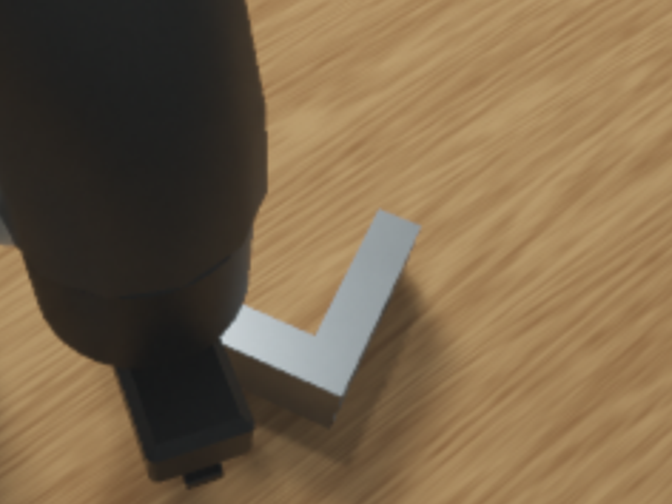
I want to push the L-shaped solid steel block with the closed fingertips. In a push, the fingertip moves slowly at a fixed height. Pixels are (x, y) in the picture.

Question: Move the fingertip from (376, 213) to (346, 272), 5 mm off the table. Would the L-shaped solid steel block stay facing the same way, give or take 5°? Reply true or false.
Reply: true
